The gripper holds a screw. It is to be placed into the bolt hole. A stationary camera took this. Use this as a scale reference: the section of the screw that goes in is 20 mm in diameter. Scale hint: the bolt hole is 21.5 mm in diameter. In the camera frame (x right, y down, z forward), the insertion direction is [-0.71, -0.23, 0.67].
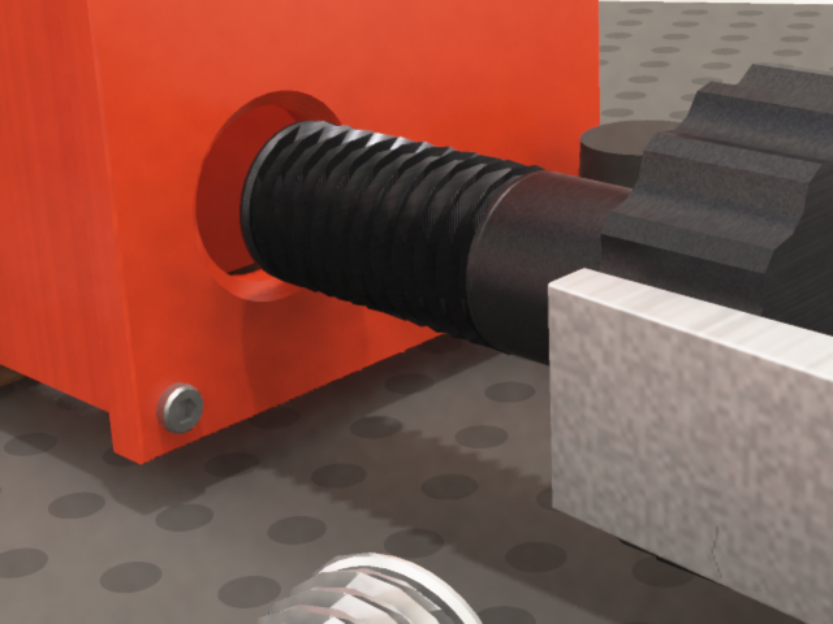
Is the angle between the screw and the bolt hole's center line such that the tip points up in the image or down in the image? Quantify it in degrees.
0°

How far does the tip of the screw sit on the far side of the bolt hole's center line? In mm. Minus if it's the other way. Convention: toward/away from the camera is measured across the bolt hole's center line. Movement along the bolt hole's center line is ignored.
0.5

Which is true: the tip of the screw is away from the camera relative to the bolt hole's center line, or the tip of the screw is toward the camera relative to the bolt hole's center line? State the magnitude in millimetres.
0.5 mm away

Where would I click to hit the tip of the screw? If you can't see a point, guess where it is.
(299, 200)

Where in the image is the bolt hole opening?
(277, 197)

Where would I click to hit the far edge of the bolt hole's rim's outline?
(339, 214)

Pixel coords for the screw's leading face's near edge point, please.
(243, 184)

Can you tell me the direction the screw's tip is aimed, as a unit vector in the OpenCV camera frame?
[-0.71, -0.22, 0.67]

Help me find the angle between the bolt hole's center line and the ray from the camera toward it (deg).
43

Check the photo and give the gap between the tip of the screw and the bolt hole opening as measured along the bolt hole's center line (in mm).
3.2

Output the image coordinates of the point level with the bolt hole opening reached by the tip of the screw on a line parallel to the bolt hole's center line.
(281, 195)
